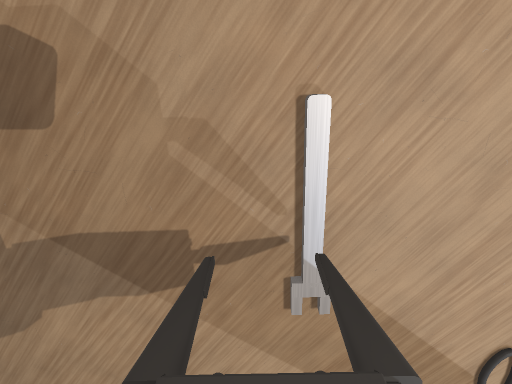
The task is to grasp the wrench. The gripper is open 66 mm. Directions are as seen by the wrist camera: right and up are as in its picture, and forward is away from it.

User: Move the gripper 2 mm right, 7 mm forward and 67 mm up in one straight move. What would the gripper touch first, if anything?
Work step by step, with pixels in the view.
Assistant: Path of the gripper's tip: [264, 258] to [267, 158]
Height above the table: 29 mm to -4 mm
After 43 mm, a finger hits the wrench at [315, 194].
Answer: The wrench

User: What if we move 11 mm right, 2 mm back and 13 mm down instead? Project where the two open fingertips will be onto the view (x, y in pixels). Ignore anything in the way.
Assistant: [231, 280] and [332, 277]
